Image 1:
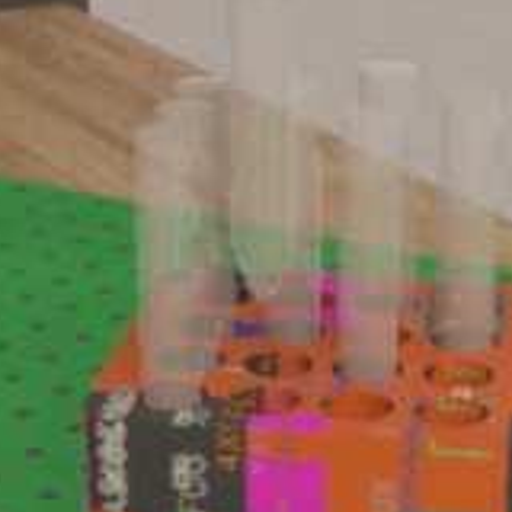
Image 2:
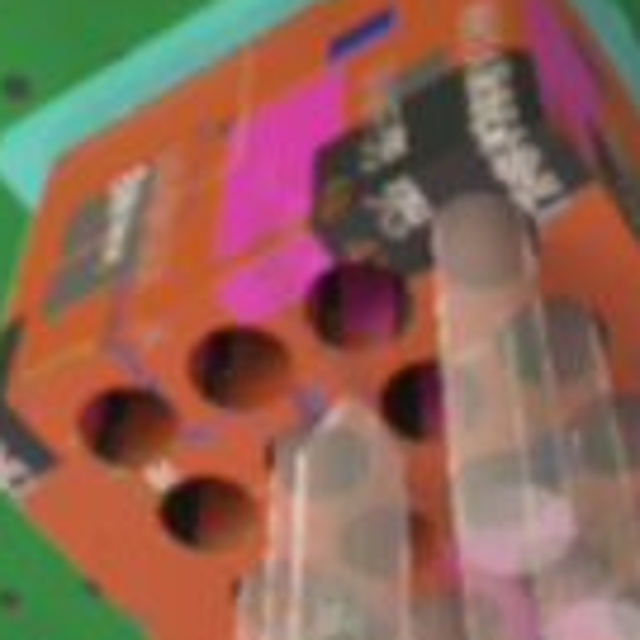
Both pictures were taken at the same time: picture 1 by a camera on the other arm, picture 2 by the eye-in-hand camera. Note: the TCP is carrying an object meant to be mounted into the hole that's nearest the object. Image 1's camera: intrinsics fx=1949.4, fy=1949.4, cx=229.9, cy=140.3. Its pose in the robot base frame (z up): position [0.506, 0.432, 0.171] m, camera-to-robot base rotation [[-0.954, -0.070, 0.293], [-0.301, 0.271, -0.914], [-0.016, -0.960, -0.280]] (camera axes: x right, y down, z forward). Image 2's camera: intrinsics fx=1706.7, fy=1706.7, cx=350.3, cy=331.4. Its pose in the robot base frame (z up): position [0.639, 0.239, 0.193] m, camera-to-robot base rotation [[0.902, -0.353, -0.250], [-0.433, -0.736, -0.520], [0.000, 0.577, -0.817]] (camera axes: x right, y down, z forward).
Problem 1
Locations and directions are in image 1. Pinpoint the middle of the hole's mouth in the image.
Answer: (263, 400)
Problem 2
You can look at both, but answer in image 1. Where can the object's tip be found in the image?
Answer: (264, 298)
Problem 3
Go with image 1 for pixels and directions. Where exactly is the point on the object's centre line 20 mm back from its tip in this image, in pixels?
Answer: (262, 183)
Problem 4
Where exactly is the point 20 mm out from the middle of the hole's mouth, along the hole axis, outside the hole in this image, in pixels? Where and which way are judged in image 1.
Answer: (262, 288)
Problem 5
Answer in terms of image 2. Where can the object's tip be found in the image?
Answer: (350, 406)
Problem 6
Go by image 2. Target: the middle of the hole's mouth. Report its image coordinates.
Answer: (358, 307)
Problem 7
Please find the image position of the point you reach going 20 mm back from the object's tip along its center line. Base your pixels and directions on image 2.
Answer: (350, 539)
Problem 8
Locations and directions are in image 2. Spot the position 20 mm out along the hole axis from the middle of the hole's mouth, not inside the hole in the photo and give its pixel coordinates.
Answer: (358, 419)
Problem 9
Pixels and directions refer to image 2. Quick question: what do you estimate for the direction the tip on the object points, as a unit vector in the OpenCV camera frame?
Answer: [0.00, -0.58, 0.82]
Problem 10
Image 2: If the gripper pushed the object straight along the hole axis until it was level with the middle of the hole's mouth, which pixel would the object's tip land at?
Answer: (350, 304)
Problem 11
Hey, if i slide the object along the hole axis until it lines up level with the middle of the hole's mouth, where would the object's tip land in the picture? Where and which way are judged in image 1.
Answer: (265, 402)
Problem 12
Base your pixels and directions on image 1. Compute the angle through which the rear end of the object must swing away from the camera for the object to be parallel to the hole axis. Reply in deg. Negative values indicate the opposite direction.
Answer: 0
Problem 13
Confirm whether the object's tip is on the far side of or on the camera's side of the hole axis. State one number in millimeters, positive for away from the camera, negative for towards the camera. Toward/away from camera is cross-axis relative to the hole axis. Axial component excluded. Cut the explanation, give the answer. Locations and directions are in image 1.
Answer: -0.9
